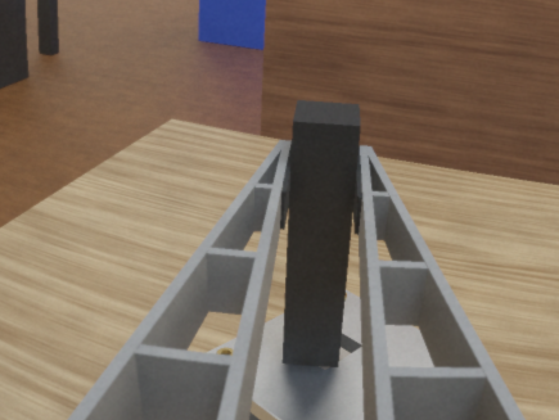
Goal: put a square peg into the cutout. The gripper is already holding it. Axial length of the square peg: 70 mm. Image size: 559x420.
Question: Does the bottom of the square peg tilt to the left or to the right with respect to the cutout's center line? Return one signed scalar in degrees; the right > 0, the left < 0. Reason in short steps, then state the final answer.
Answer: Bottom at (311, 348)
50 mm back along its center line: (322, 189)
If it were straight, that would be at (322, 189)
The difference has a component of 0.0 px to the left
At about 4.13 px/mm, that's 0.0 / 4.13 = 0.0 mm
Its upper end leans asin(0.0 / 50) = 0° that way
Final answer: 0
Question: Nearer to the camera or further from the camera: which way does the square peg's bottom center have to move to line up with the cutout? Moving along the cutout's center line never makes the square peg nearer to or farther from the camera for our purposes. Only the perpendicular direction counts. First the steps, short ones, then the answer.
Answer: Bottom at (311, 348), cutout at (323, 344)
Gap along the axis ≈ 1.3 mm
Pushed straight in, it lands at (311, 351)
Its miss has a component of 7.9 px nearer to the camera
Scale that way ≈ 2.22 px/mm
Offset = 7.9 / 2.22 = 3.6 mm
Final answer: further
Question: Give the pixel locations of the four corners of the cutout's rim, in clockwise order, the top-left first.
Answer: (284, 343), (322, 321), (363, 345), (325, 370)
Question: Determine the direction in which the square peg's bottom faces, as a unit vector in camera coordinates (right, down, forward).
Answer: [-0.07, 0.96, 0.27]
